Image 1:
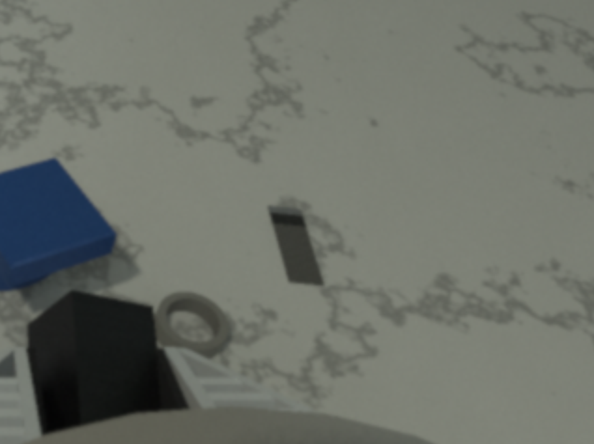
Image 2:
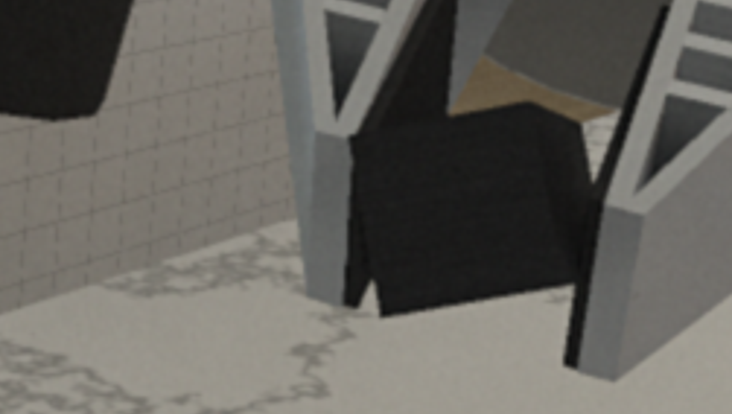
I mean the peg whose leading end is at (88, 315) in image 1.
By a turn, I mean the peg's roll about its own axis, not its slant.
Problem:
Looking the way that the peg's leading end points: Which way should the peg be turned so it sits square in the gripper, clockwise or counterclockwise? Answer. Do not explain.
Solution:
counterclockwise
